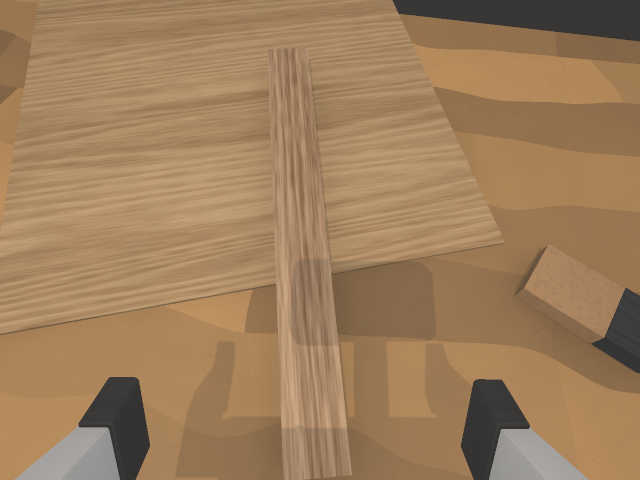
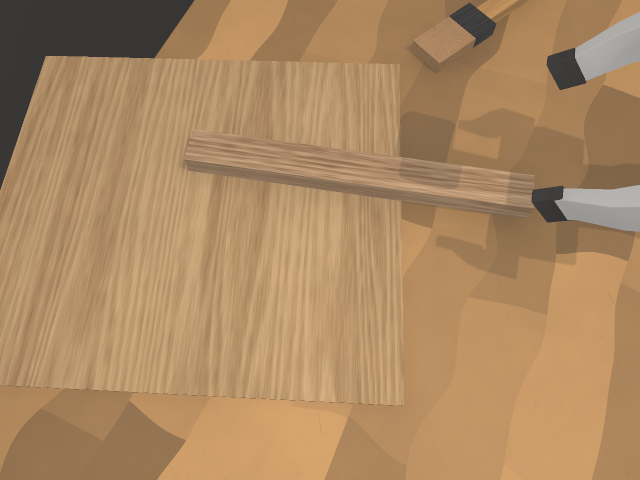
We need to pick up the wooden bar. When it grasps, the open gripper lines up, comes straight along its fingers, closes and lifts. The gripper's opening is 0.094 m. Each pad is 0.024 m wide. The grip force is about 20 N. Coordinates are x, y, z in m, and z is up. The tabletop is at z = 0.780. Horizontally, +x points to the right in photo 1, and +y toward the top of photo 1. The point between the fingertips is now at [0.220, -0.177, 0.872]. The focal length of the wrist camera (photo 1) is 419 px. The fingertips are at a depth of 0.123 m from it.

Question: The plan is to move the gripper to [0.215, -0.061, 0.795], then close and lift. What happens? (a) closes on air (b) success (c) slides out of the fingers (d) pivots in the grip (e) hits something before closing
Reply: b

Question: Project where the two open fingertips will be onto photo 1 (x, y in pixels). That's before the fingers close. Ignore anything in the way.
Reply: [220, 211] and [381, 213]

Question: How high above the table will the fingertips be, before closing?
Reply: 0.015 m

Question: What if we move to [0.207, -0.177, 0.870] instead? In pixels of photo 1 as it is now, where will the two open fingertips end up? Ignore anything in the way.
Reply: [99, 413] and [418, 414]

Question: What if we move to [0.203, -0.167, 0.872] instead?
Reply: [92, 376] and [402, 378]
